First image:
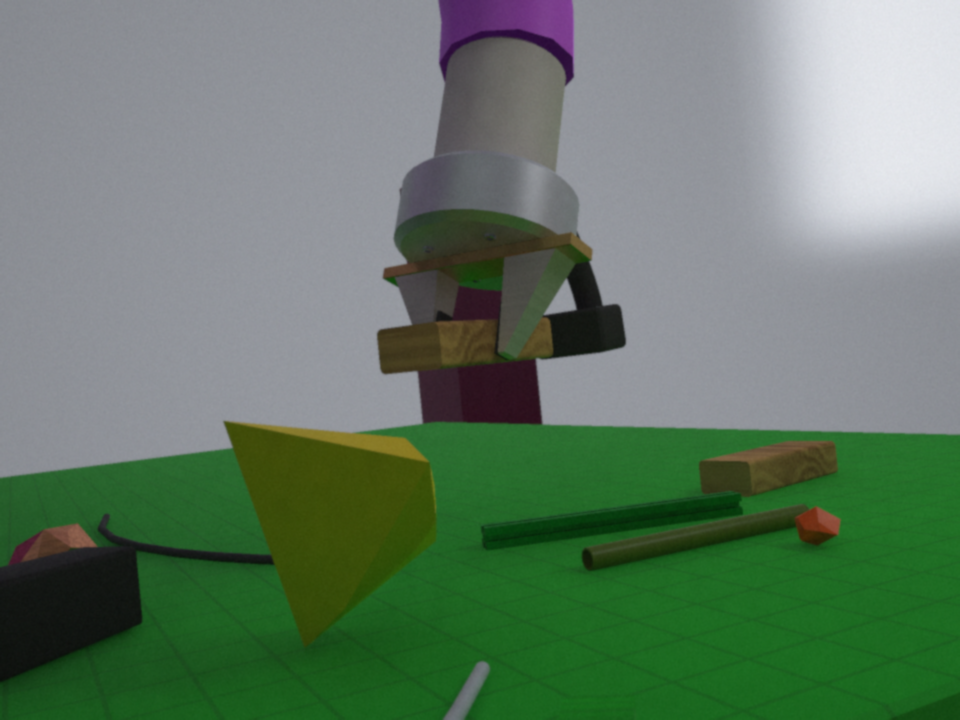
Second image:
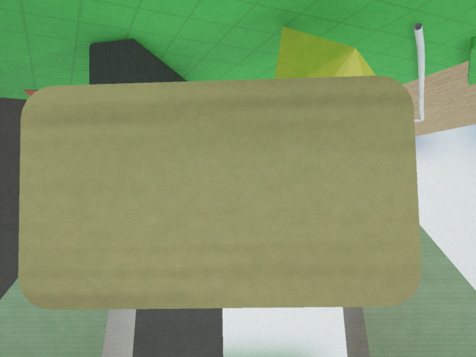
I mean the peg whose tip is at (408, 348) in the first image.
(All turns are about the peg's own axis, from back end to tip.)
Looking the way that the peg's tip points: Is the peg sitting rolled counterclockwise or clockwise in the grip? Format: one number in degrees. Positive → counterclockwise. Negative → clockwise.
0
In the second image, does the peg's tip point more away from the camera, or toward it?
Away
